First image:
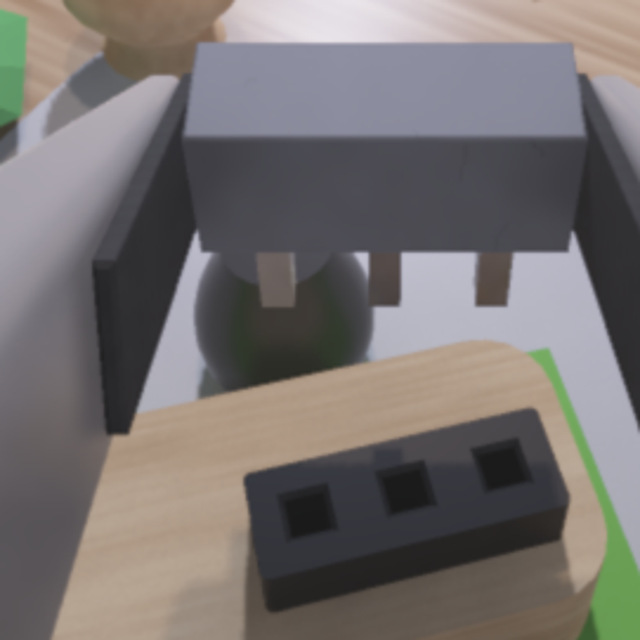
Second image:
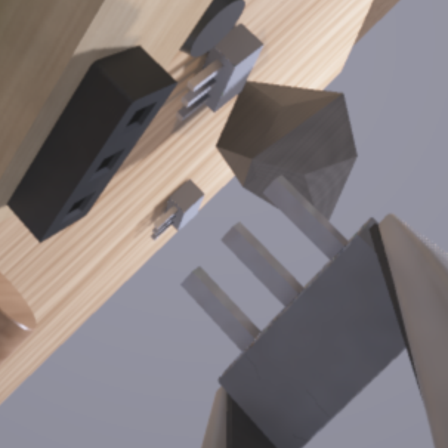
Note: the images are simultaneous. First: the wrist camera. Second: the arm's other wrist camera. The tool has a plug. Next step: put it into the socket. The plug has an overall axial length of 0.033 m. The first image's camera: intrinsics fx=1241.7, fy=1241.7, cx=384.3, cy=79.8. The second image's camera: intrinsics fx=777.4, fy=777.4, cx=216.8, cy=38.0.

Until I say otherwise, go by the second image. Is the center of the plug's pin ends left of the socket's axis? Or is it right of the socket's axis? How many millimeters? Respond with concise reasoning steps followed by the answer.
Leading end at [230, 230], socket at [107, 164]
Gap along the axis ≈ 22.1 mm
Pushed straight in, it lands at [147, 144]
Its miss has a component of 43.1 px right
Scale that way ≈ 5.61 px/mm
Offset = 43.1 / 5.61 = 7.7 mm
=> 7.7 mm right
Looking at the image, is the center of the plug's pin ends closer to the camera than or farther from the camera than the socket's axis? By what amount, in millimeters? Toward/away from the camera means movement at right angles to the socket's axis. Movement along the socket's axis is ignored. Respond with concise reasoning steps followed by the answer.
The second image: leading end at [230, 230], socket at [107, 164]
The first image: leading end at [384, 294], socket at [405, 488]
Let g be the gap along the axis, d the offset away from the second image's camera, and s the offset to the right in the second image
s ≈ 7.7 mm
In the second image it looks 23.9 mm out along the axis: 0.97 g + 0.25 d - 0.01 s = 23.9
In the first image it looks 20.9 mm out along the axis: 0.45 g + 0.82 d + 0.36 s = 20.9
Solving: g = 22.2 mm, d = 9.9 mm
=> 9.9 mm farther
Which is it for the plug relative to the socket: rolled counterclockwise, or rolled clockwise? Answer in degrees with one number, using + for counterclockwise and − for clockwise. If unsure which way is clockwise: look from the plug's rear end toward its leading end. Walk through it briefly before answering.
Across its leading end, its midline runs from [184, 281] to [278, 176]
Matched to the socket, that would run from [192, 274] to [271, 181]
So it's rolled about 14° clockwise
=> -14
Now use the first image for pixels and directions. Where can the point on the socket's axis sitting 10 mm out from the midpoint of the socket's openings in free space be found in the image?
[407, 446]
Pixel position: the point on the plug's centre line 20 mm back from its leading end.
[384, 180]
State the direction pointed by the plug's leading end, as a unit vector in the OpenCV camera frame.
[0.00, 0.71, 0.71]
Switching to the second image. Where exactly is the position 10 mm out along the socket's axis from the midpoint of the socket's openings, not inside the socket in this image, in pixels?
[145, 206]
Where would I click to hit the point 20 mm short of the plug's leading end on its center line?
[311, 314]
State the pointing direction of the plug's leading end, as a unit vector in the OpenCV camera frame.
[-0.70, -0.66, 0.27]
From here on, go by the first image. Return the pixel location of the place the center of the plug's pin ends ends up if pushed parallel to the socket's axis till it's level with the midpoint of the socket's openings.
[384, 396]
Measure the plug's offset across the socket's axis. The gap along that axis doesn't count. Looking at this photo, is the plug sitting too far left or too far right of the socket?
It's sitting too far left.
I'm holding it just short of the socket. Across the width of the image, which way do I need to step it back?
To the right.
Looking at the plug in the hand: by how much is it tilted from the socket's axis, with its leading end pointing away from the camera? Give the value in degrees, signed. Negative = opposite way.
0
